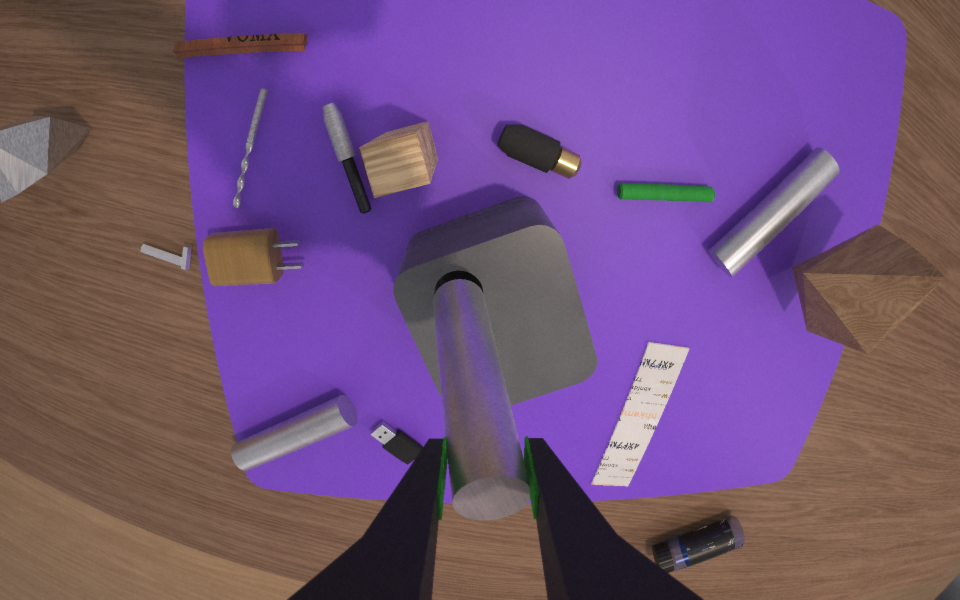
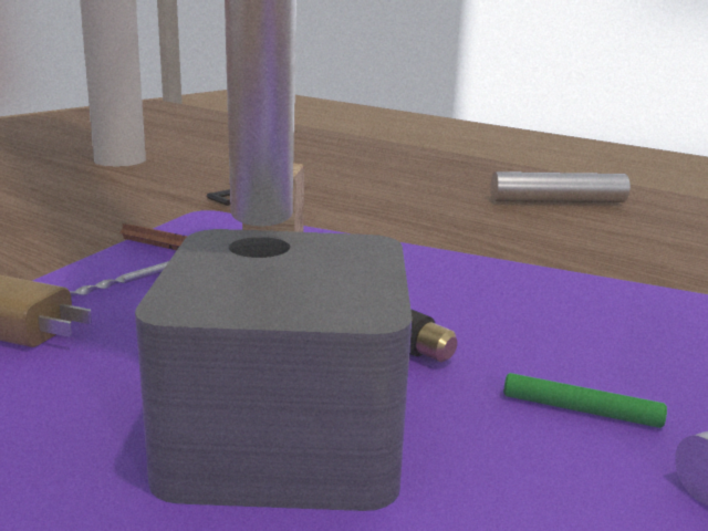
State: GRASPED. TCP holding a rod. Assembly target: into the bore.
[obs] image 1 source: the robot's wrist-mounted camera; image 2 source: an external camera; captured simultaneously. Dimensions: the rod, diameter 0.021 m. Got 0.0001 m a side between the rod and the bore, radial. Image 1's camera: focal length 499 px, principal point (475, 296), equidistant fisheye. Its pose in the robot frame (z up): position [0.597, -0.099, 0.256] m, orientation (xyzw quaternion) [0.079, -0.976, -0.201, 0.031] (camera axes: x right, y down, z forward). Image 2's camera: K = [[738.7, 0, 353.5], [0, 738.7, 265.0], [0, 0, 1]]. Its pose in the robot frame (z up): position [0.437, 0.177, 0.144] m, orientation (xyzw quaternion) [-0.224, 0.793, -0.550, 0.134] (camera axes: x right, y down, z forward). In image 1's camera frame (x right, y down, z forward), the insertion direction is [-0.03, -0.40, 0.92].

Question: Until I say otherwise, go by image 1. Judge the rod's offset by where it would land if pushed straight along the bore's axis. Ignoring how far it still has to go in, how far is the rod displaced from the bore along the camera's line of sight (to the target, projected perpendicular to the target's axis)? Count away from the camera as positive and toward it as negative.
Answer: -1.9 mm
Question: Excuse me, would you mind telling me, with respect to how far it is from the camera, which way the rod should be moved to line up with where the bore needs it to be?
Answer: Farther from the camera
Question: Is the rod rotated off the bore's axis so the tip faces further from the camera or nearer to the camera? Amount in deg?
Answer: 9 deg nearer
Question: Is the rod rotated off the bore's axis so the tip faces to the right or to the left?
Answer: Left
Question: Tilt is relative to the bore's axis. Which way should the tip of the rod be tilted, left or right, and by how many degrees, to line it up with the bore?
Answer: Right, 5 degrees
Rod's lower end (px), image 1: (458, 301)
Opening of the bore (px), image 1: (458, 293)
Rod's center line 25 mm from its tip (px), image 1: (464, 338)
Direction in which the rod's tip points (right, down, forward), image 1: [-0.12, -0.54, 0.84]
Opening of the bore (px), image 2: (259, 247)
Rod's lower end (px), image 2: (261, 211)
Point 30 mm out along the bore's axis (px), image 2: (258, 161)
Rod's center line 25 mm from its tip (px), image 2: (261, 142)
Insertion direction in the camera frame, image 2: [-0.03, 0.93, 0.36]
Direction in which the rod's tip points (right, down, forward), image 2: [-0.06, 0.85, 0.52]
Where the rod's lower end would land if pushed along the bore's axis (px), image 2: (262, 245)
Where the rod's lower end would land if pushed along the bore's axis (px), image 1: (458, 289)
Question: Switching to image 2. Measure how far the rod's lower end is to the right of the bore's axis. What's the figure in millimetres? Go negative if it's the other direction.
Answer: 0.9
